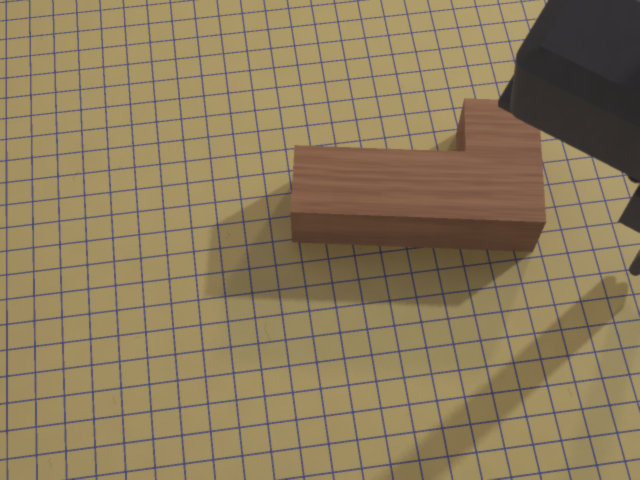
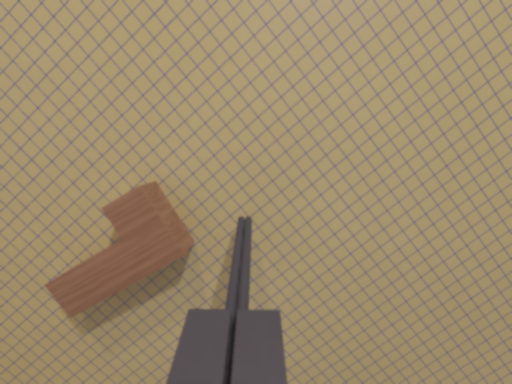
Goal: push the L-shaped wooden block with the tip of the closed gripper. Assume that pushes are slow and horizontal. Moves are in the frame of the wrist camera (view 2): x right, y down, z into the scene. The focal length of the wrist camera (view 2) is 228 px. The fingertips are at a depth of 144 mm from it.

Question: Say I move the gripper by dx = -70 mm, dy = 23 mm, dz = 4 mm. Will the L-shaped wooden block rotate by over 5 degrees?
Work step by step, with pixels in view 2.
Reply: The push goes from [245, 225] to [137, 260].
In view 2, it goes mostly left.
The center of mass is at [127, 251].
The push's line passes below the center of mass.
Pushing left, below the center of mass, turns it clockwise.
Answer: Yes
